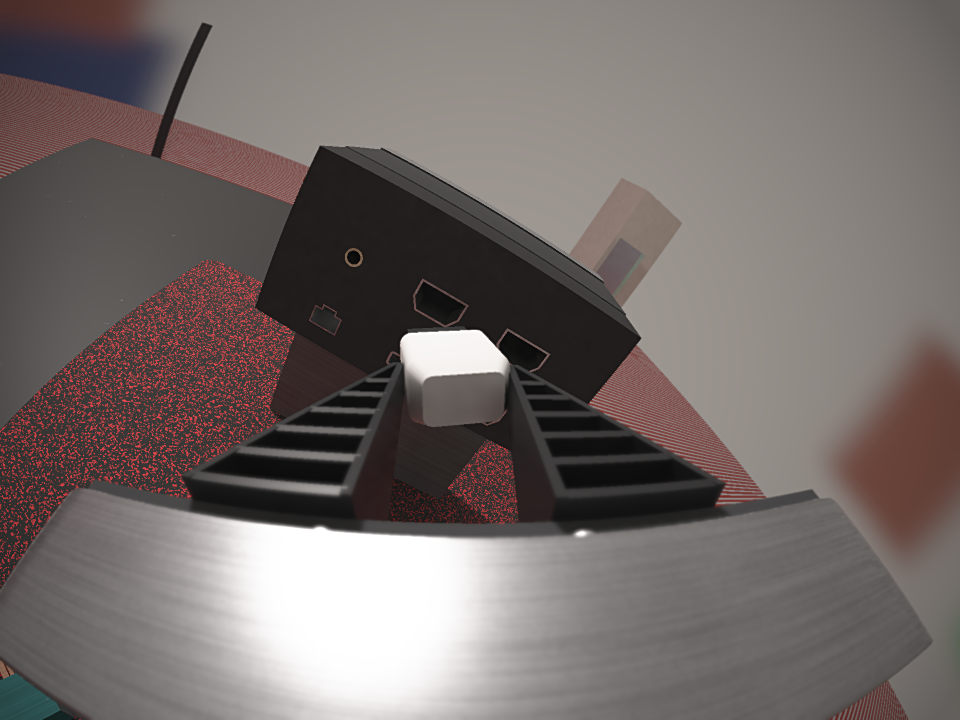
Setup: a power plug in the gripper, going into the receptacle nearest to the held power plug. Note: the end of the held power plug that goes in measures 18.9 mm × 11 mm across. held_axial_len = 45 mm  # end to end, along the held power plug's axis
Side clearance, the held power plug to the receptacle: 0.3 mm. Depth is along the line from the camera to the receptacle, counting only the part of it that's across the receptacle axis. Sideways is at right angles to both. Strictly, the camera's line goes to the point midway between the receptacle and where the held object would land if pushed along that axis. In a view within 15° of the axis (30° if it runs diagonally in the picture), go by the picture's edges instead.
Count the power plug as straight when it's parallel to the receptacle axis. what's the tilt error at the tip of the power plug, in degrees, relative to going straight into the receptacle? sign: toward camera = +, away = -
-13°

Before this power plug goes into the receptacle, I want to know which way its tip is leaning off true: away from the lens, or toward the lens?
Away from the lens

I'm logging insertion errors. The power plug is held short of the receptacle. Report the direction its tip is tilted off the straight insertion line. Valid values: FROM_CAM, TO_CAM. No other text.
FROM_CAM

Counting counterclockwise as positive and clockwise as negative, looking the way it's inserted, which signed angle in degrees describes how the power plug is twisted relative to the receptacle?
29°

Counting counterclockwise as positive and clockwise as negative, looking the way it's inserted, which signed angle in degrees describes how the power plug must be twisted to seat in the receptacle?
-29°

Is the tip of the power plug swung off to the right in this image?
No.

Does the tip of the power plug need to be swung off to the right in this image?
Yes.

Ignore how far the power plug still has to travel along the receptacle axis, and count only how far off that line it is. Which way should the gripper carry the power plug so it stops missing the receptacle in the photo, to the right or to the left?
It should carry it to the left.

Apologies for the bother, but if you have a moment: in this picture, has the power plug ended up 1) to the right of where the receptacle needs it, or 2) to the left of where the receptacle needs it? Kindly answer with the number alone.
1

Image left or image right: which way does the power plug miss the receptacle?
Image right

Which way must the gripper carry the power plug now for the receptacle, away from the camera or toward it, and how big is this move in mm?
Toward the camera, 0.7 mm.

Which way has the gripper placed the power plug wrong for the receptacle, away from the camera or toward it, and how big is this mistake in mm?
Away from the camera, 0.7 mm.

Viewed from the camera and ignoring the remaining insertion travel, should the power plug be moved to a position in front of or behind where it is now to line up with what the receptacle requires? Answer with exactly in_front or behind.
in_front
